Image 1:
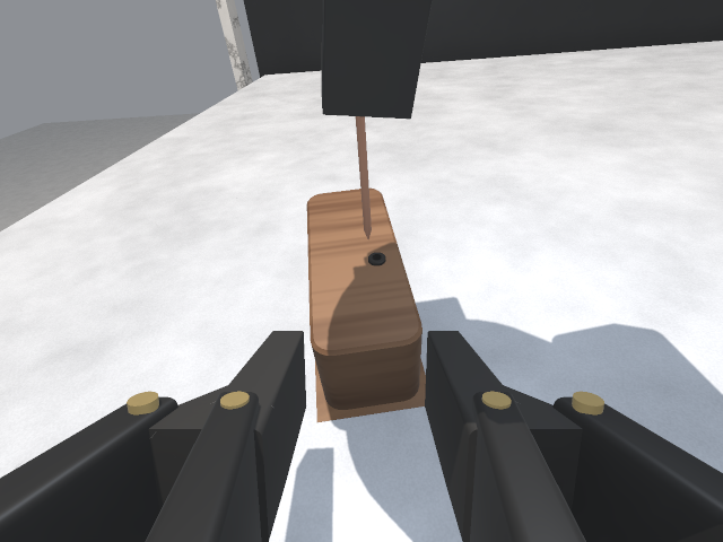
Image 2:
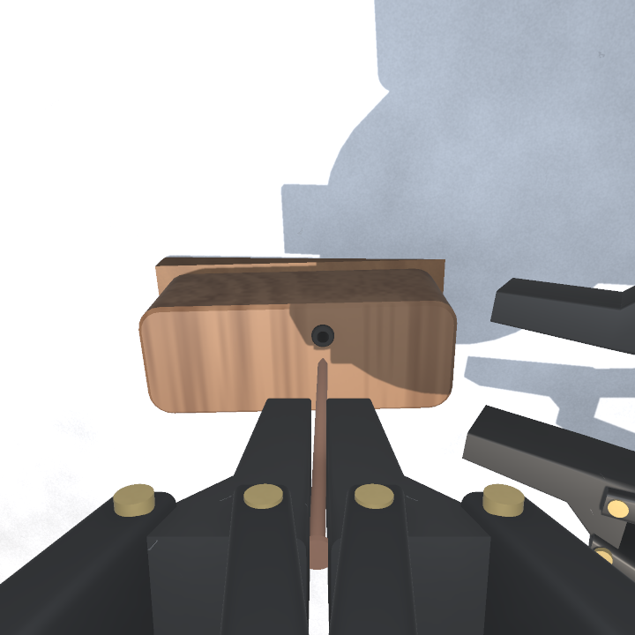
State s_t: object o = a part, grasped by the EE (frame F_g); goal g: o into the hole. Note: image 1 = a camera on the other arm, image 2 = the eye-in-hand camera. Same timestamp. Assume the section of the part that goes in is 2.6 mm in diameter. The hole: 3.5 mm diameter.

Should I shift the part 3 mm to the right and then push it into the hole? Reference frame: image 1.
Yes. It's already straight, so go ahead.
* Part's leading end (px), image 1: [368, 239]
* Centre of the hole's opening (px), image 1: [376, 257]
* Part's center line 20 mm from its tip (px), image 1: [364, 188]
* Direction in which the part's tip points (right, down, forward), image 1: [0.06, 0.75, 0.66]
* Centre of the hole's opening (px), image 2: [322, 337]
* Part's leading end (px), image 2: [322, 358]
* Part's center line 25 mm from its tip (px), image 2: [321, 405]
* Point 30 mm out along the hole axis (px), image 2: [323, 388]
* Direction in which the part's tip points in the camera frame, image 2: [0.02, -0.35, 0.94]
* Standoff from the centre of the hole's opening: 9 mm
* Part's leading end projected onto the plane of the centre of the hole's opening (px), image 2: [322, 345]
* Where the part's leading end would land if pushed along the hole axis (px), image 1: [369, 257]
